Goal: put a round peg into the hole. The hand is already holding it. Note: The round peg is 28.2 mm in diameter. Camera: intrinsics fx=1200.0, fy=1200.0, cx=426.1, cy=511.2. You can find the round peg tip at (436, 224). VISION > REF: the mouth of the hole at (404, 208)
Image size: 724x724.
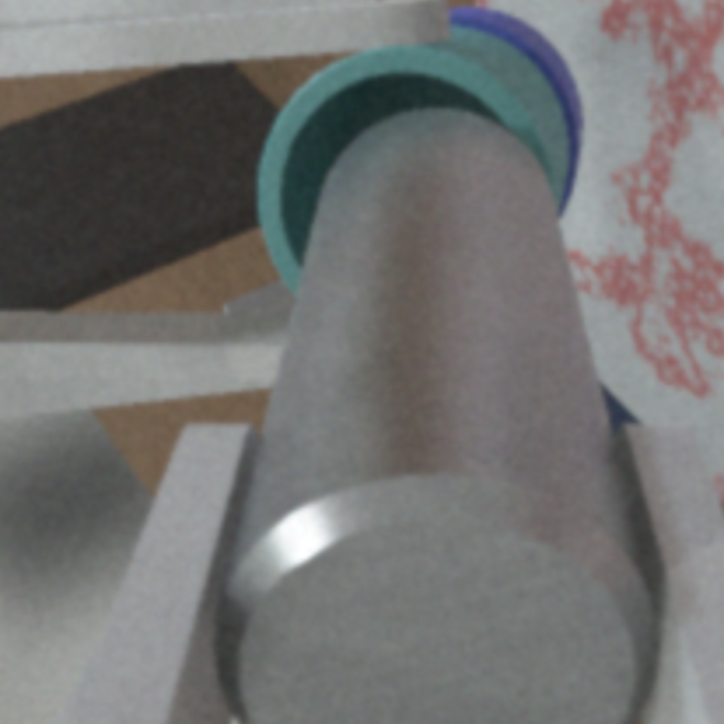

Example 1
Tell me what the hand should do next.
Tilt the round peg's tail end 8° left and 8° up in the image, pivoting on its tip. Shift the round peg 4 mm left and 1 mm up in the image. Then guide it straight in.
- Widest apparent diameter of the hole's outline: 263 px
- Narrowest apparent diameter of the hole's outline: 250 px
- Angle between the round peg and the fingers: 0°
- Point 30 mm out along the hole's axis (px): (357, 265)
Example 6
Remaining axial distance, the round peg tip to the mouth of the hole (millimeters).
Unclear when looking along the axis: about 0 to 13 mm. A look from the side would settle it.
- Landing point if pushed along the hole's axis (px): (439, 220)
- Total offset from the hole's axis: 4 mm
